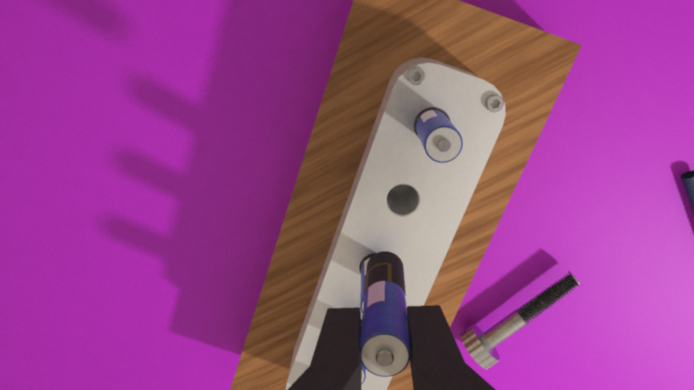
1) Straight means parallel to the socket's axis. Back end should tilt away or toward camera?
away
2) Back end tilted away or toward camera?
toward
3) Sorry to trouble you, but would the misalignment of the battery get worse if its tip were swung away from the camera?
Yes
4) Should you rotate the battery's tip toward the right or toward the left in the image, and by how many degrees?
Toward the left, 2°
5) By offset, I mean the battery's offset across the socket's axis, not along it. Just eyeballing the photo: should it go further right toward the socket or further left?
It should go further right.
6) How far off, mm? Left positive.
8.1 mm
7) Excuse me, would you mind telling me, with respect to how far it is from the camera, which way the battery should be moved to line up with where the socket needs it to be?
Nearer the camera
